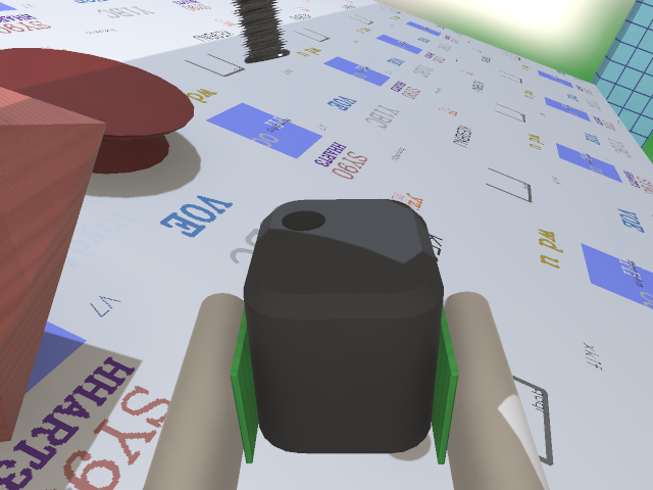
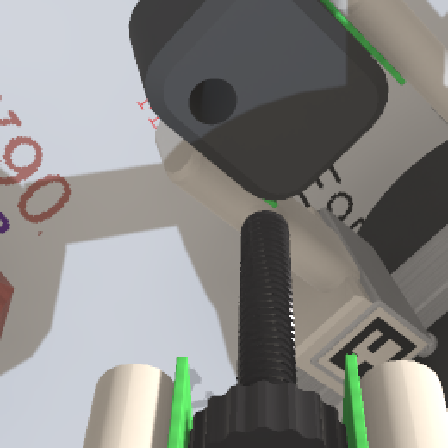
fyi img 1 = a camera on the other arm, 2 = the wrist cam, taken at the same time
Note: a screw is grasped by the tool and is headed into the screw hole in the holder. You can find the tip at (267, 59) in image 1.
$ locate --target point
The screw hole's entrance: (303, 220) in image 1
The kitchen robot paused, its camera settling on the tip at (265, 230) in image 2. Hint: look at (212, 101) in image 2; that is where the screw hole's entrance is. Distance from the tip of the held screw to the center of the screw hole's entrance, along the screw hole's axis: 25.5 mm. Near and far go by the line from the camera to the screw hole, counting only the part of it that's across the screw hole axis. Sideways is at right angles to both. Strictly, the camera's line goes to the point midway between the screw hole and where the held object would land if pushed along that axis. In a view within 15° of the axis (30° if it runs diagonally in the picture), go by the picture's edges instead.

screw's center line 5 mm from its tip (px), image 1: (258, 16)
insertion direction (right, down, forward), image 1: [0.02, 0.87, 0.50]
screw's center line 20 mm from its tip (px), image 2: (266, 331)
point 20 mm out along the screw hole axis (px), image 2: (240, 165)
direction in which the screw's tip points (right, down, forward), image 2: [0.03, -0.58, 0.81]
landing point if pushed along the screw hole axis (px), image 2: (227, 141)
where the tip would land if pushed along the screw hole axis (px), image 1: (281, 239)

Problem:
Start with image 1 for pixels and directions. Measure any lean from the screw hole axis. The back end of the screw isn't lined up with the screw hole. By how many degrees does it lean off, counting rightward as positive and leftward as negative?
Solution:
-9°

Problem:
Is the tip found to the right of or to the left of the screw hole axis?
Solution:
left

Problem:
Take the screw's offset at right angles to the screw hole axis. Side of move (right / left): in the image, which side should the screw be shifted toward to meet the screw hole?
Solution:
Right

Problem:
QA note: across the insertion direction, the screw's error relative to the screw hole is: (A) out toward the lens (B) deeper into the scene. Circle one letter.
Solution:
A

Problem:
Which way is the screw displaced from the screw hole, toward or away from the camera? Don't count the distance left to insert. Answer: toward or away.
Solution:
toward

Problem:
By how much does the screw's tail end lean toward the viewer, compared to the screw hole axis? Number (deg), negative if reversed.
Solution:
-8

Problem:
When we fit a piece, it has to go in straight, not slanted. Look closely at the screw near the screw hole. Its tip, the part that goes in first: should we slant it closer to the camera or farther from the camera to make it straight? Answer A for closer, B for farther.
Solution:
B
